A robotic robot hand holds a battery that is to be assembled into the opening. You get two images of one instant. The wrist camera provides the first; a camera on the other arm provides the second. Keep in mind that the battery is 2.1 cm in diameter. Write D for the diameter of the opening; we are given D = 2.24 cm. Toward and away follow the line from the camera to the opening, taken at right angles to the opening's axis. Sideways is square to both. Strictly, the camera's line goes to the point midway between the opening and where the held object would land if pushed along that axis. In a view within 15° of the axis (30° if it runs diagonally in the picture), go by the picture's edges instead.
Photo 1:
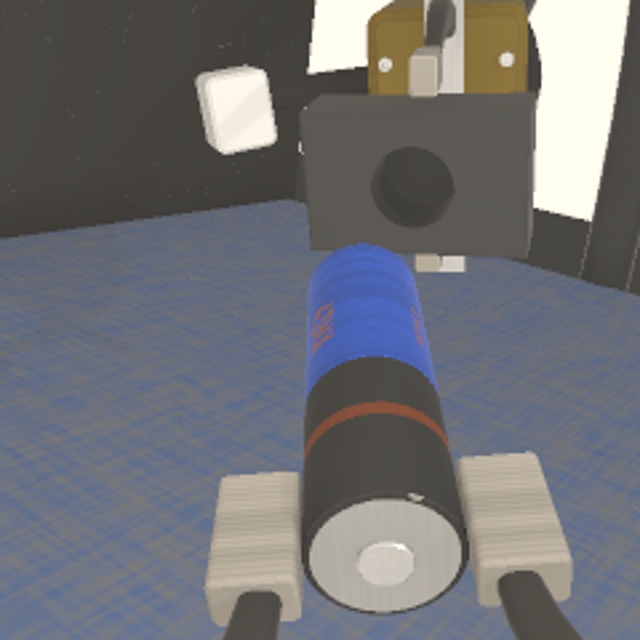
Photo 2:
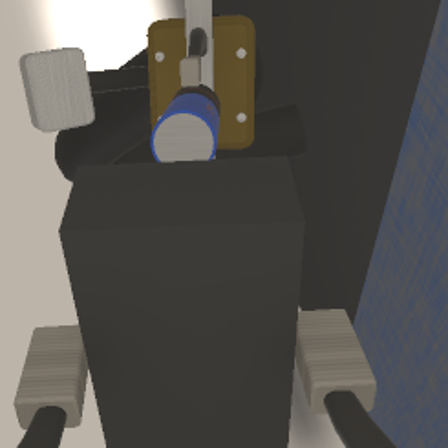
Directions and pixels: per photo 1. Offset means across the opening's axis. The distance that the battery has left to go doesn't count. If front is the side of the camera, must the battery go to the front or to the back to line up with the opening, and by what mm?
To the back, 4 mm.
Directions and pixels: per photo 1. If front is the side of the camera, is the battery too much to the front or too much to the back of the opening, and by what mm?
Too much to the front, 4 mm.
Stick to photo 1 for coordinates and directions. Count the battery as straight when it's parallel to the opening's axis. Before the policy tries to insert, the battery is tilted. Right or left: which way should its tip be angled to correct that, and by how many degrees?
Right, 16 degrees
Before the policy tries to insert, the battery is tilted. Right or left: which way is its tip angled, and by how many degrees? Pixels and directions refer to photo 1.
Left, 16 degrees
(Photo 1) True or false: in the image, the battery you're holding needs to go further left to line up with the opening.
True
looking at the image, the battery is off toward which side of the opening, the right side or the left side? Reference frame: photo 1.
the right side
